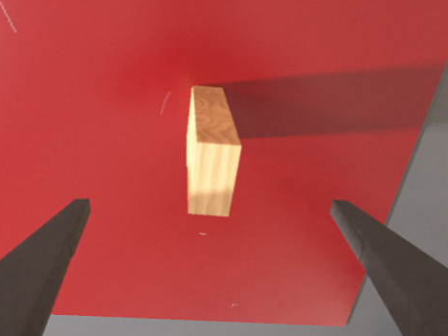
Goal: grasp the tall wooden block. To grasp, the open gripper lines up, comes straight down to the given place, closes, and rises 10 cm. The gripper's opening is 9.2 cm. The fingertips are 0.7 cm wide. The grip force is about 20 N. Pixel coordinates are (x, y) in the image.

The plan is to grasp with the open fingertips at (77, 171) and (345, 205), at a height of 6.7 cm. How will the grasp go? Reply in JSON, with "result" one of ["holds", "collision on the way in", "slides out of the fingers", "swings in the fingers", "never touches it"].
{"result": "never touches it"}
